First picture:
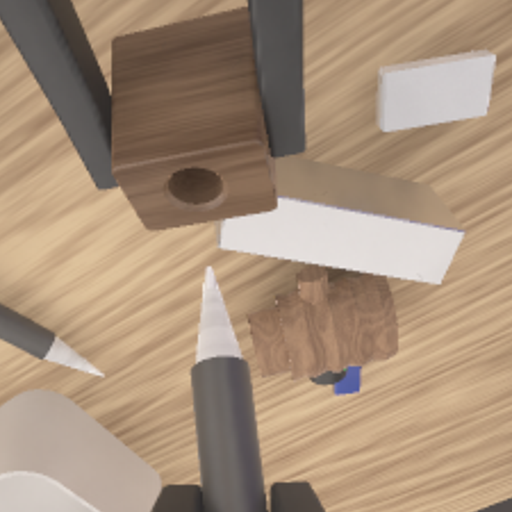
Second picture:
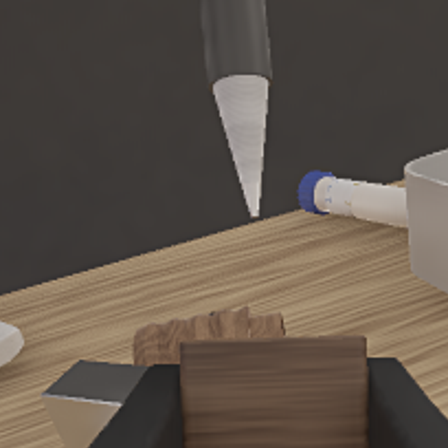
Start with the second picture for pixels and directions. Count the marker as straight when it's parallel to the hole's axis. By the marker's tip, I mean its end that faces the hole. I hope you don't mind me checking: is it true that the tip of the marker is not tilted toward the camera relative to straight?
Yes
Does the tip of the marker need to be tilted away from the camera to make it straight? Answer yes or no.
no
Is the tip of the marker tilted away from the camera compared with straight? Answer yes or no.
yes
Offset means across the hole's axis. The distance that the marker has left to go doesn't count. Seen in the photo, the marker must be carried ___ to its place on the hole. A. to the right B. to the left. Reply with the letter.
A
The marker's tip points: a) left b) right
b
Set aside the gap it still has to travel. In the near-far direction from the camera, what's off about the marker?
It's too near the camera.
